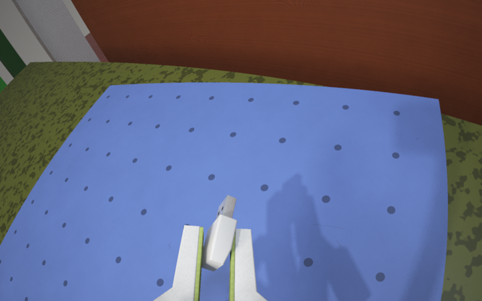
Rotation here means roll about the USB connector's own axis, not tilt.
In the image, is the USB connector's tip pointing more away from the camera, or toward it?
away
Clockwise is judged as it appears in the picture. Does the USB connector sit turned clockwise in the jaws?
yes
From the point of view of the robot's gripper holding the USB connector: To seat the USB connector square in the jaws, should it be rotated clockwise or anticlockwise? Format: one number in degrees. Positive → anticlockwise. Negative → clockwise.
+17
